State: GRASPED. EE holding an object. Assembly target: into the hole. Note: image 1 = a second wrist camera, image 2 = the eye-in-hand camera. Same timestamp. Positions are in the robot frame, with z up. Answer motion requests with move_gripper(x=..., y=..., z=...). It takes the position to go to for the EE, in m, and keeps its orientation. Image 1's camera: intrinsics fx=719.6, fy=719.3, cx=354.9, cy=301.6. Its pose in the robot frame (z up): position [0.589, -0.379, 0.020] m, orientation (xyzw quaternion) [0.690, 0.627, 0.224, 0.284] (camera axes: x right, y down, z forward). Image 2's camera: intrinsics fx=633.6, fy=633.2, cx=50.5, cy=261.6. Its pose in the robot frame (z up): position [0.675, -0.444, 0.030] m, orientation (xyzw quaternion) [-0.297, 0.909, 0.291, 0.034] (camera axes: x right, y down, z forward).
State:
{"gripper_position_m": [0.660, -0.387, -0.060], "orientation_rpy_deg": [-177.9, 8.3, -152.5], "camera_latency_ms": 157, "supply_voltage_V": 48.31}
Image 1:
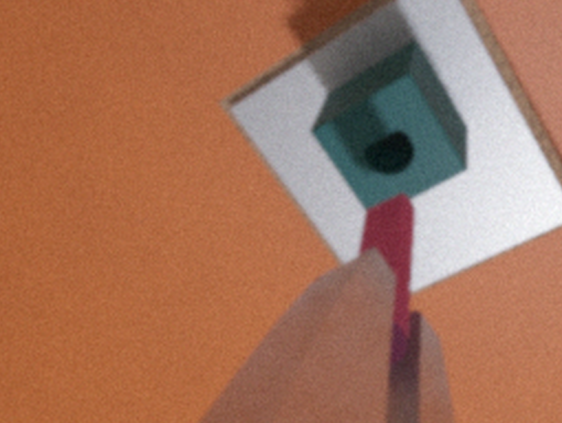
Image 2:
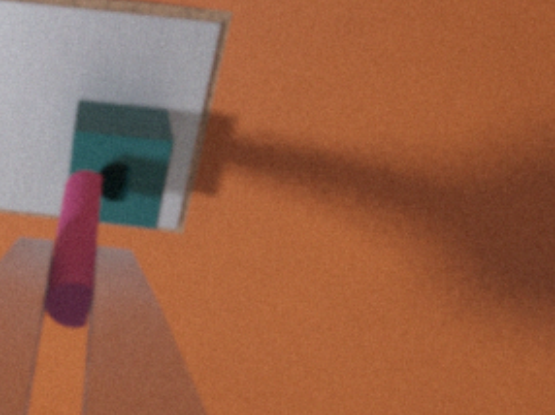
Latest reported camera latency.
157 ms
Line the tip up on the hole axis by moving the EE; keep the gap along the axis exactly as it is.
move_gripper(x=0.653, y=-0.388, z=-0.061)
